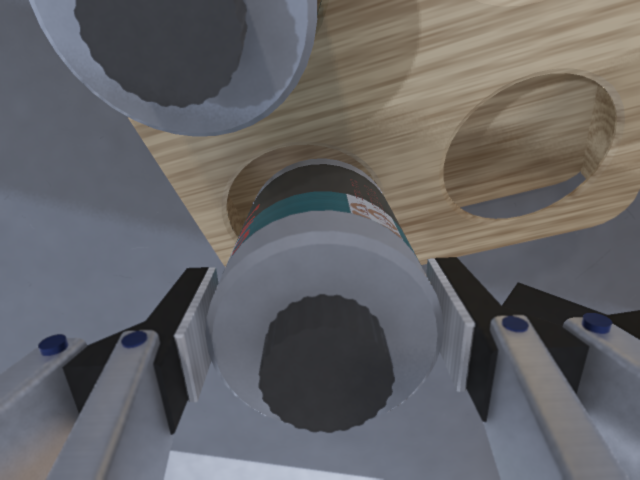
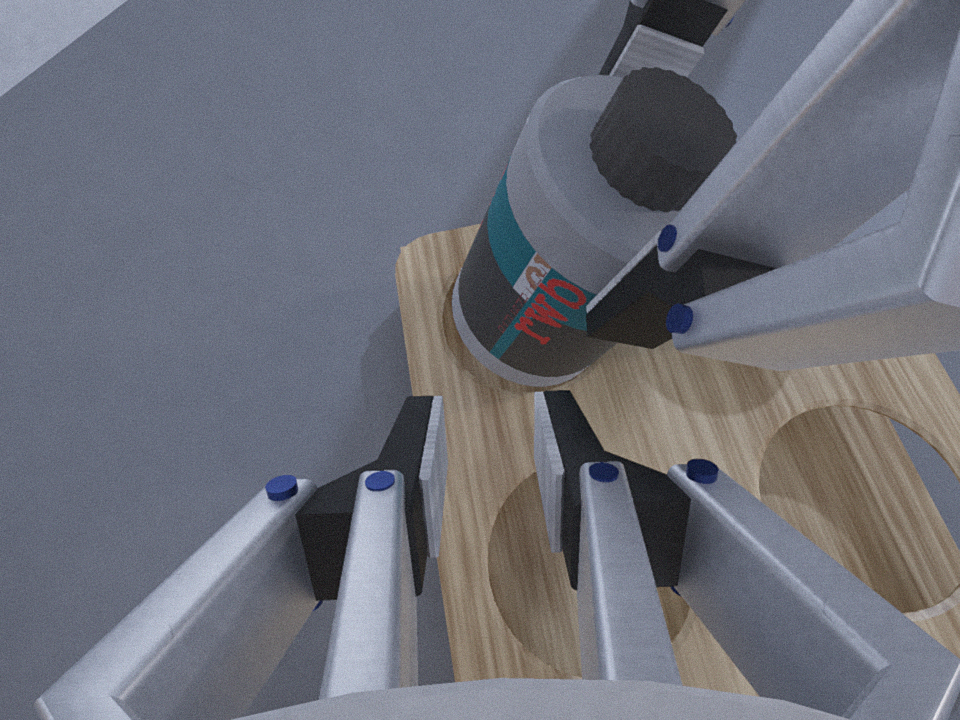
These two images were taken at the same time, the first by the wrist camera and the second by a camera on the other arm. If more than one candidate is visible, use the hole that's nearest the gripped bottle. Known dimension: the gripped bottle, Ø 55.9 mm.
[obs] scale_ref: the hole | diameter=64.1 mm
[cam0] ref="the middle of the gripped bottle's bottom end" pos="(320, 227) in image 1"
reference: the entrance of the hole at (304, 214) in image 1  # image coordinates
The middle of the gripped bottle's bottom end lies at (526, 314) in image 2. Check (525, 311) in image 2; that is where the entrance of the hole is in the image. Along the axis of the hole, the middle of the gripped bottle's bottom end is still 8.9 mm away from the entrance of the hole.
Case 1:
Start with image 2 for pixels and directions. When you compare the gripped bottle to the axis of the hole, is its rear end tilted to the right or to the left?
Right
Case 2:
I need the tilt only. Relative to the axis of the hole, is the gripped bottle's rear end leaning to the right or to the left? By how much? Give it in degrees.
20° right
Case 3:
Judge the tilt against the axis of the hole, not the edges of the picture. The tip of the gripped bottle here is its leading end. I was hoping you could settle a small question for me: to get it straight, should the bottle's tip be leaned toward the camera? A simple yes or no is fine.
No
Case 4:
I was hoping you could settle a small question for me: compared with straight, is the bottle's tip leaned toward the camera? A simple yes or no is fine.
Yes
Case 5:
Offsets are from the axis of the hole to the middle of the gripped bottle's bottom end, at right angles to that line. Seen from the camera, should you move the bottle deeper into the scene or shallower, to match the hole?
Deeper
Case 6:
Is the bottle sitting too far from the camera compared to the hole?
No
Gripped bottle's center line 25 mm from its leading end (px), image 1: (321, 253)
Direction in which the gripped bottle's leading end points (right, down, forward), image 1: [-0.01, -0.40, 0.92]
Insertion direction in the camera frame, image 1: [-0.05, -0.68, 0.73]
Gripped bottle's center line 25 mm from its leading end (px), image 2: (555, 278)
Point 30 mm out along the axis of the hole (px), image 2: (527, 267)
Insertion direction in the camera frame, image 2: [0.06, 0.37, 0.93]
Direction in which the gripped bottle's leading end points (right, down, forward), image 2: [-0.28, 0.37, 0.89]
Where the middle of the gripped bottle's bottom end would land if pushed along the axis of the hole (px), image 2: (526, 326)
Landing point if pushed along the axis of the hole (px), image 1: (319, 212)
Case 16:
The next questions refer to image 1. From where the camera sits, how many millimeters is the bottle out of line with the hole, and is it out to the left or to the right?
6.1 mm, to the right
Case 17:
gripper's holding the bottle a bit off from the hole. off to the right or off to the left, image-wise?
to the right
